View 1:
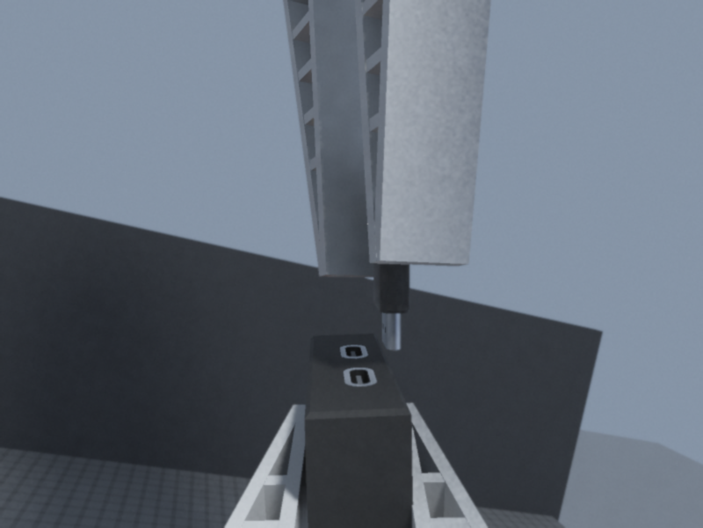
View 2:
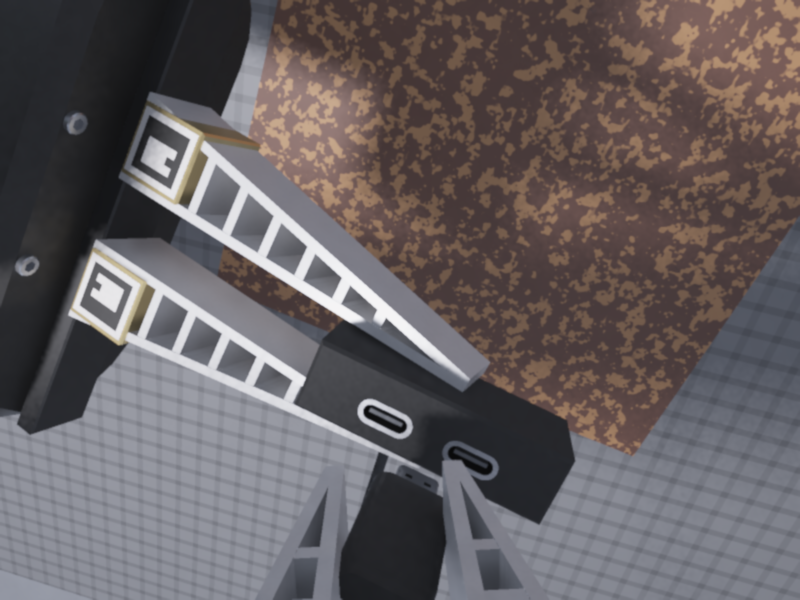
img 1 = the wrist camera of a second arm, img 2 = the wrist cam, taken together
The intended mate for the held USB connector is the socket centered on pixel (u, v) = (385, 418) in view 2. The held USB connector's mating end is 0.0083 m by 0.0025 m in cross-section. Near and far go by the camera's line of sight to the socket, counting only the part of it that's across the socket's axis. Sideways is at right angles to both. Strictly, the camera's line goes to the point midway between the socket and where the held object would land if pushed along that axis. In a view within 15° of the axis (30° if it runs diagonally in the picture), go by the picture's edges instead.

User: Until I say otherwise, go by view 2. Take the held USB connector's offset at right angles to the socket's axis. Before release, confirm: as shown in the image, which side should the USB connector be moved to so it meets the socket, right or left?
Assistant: Left

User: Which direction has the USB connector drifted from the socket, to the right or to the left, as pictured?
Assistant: It has drifted to the right.

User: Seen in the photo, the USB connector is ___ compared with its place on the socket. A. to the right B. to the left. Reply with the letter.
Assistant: A

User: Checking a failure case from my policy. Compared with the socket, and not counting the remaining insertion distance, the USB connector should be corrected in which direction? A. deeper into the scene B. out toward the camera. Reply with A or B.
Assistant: B

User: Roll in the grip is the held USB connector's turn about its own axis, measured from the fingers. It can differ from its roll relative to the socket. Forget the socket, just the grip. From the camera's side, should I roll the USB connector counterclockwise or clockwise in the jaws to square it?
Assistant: counterclockwise

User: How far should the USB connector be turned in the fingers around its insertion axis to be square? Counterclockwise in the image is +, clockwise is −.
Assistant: 25°

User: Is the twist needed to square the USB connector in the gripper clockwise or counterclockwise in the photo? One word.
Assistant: counterclockwise
